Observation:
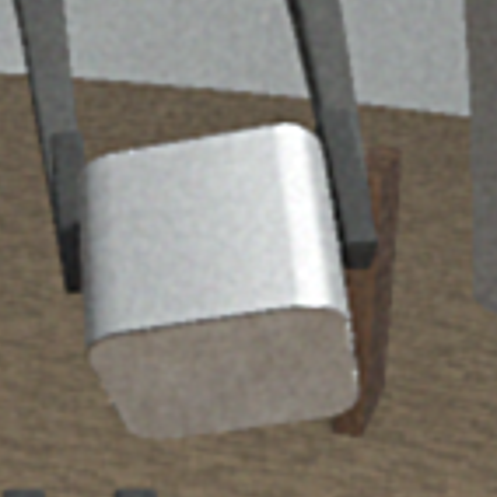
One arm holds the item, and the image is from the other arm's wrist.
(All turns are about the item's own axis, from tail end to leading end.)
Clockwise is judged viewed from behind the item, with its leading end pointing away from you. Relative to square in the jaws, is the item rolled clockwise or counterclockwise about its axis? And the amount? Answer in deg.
clockwise, 12°
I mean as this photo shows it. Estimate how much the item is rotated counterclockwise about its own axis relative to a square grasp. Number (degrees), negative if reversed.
12
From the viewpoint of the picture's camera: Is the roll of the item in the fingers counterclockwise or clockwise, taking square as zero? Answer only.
counterclockwise
